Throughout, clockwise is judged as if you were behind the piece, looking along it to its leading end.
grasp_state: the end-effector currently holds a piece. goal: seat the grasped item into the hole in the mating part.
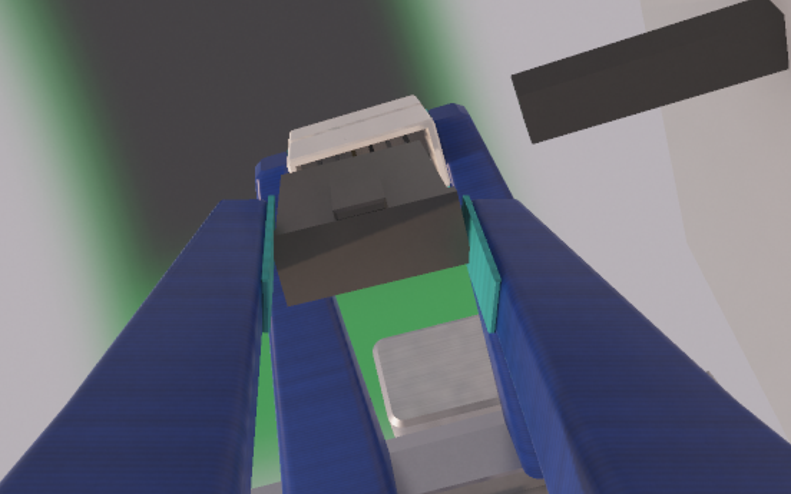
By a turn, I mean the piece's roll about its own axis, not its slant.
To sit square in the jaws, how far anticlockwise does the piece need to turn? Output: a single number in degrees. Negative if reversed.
-14
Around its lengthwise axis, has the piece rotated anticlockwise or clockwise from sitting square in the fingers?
anticlockwise
